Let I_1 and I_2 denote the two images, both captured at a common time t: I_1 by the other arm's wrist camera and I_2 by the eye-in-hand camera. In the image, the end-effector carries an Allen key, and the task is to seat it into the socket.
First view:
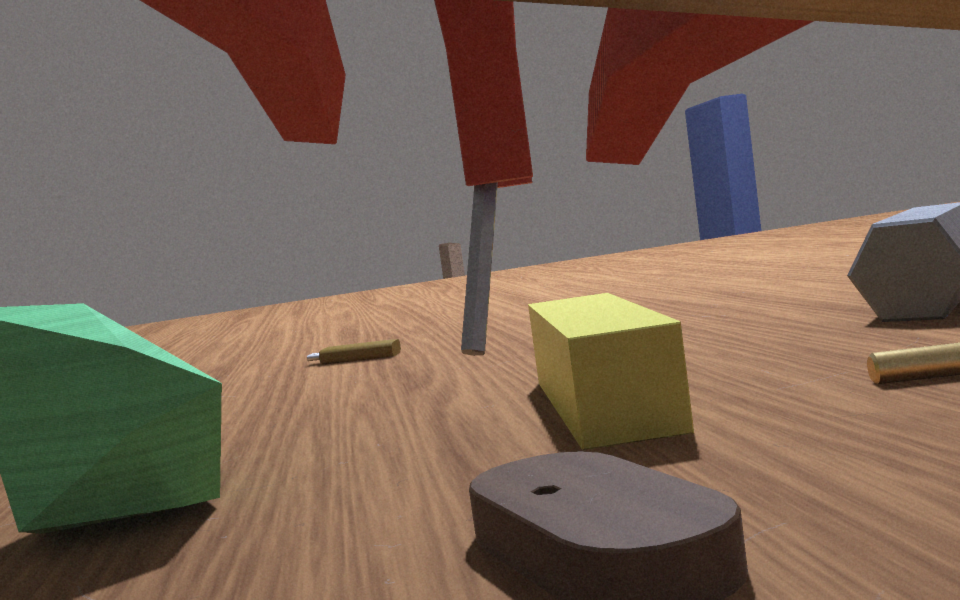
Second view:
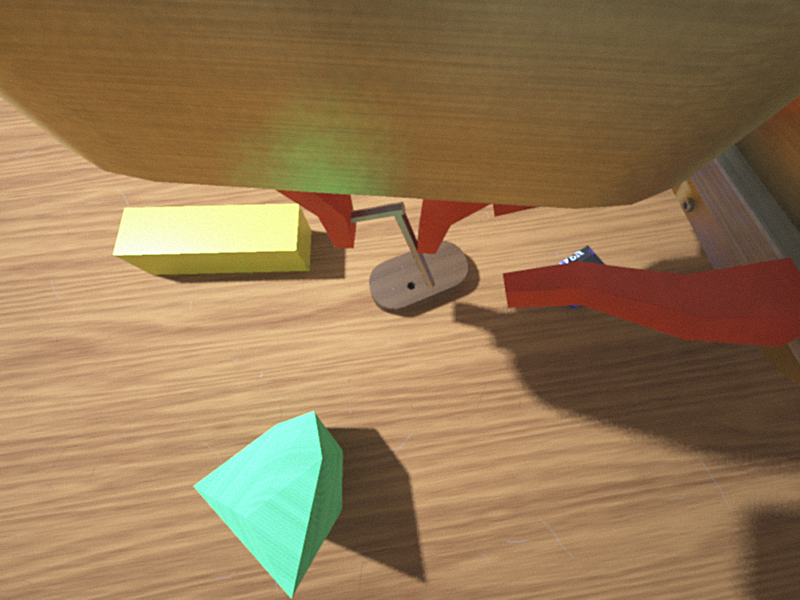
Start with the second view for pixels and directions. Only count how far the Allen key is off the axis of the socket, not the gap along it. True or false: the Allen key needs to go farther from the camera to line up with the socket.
True
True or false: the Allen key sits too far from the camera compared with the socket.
False
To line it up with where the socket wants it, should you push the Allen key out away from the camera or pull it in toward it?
Push out
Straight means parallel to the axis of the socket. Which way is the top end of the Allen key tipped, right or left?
It's tipped left.
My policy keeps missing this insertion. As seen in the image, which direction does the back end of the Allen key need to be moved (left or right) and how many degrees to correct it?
Right, 22 degrees
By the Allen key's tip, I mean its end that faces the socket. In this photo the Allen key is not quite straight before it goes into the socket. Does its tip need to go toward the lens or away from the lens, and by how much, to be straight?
Away from the lens, 7°
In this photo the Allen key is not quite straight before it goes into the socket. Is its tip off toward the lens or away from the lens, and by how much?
Toward the lens, 7°
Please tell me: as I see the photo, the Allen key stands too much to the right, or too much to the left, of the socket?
Too much to the right
